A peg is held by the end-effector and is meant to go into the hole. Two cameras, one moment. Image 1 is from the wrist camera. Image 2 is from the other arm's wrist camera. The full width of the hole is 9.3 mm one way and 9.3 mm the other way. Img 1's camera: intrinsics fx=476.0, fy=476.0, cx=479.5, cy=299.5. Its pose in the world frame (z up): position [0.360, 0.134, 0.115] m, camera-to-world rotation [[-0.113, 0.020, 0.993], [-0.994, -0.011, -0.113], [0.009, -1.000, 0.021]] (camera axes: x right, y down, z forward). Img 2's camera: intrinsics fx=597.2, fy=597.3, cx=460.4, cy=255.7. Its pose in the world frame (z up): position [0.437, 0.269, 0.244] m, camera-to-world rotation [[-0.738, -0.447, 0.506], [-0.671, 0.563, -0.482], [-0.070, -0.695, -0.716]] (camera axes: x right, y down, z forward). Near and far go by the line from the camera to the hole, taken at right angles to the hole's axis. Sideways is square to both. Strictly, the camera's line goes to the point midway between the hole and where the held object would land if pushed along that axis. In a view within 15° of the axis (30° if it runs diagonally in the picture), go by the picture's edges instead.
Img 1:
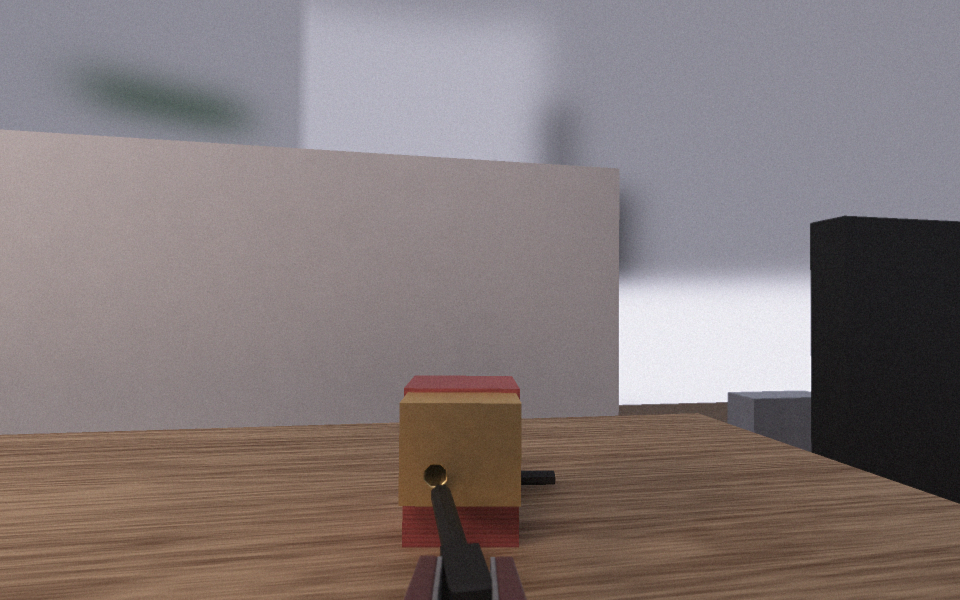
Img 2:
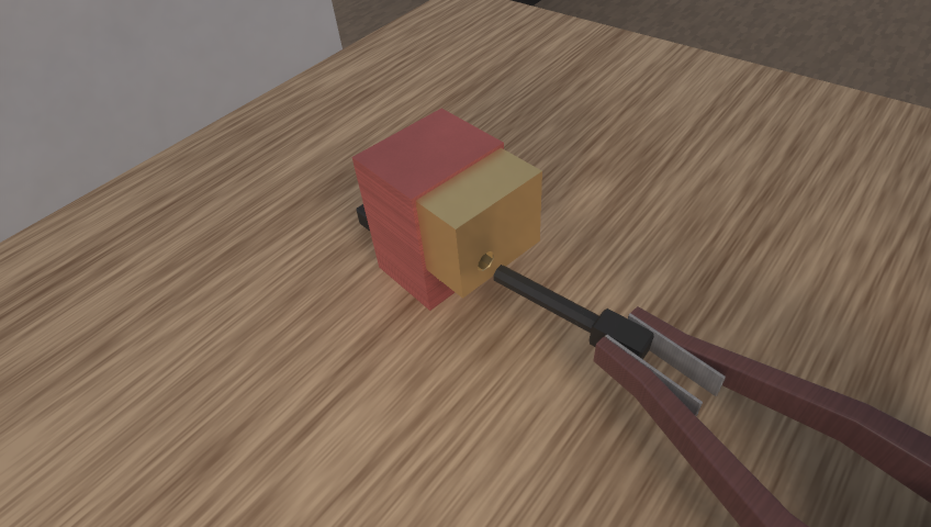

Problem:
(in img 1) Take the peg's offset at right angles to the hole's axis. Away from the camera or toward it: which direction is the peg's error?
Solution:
Away from the camera.
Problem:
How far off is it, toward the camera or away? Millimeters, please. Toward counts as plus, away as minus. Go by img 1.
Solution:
-5.3 mm
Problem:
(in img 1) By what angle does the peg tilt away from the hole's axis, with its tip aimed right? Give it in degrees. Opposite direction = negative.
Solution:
-10
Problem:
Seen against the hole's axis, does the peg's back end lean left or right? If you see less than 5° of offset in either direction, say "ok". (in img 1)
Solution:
Right
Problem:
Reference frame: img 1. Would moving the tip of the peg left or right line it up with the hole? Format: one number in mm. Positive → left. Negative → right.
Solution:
3.7
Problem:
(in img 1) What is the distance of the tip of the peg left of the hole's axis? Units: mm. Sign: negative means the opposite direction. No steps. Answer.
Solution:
-3.7
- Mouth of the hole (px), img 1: (435, 475)
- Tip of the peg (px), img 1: (440, 493)
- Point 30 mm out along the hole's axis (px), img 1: (429, 503)
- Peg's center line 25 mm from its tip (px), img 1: (448, 522)
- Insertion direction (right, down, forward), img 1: [-0.02, 0.02, 1.00]
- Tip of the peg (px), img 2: (498, 272)
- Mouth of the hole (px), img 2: (485, 261)
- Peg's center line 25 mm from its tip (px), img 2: (544, 297)
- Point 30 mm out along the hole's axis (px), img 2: (533, 296)
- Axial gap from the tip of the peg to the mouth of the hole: 5.2 mm
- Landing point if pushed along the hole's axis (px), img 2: (490, 267)
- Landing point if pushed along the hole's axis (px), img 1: (441, 489)
